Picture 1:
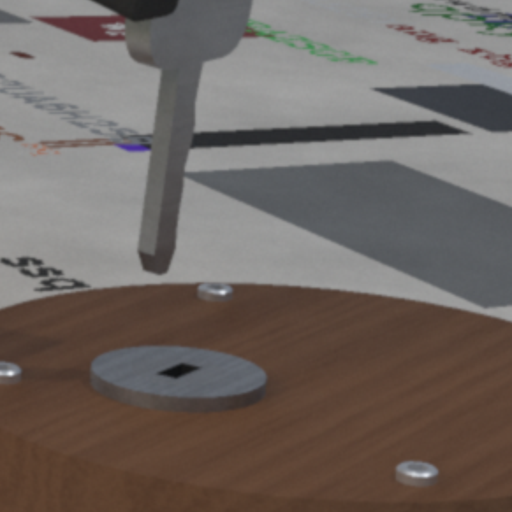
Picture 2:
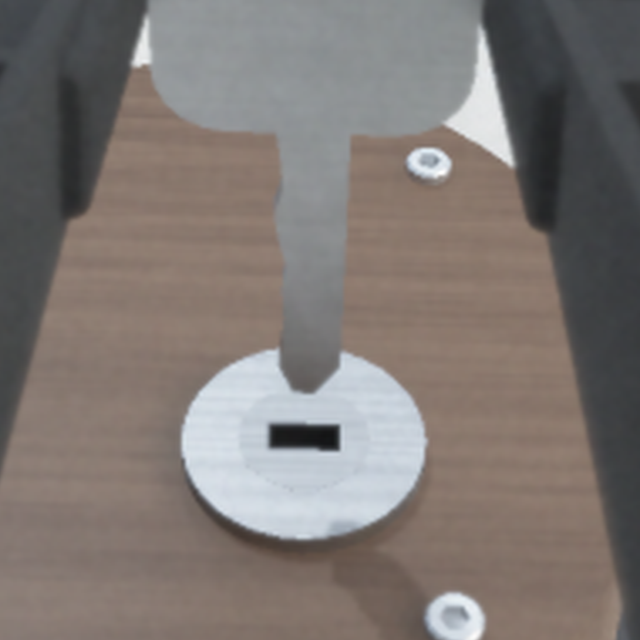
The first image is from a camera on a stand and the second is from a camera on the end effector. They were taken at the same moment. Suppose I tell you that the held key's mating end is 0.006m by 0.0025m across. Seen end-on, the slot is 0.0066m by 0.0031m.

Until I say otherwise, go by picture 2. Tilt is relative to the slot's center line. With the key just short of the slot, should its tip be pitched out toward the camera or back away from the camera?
Back away from the camera
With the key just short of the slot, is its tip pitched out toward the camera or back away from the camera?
Out toward the camera
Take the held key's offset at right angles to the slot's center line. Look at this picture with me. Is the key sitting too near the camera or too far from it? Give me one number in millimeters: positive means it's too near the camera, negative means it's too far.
+4.5 mm
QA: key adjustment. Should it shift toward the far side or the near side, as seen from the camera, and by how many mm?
Far side, 4.5 mm
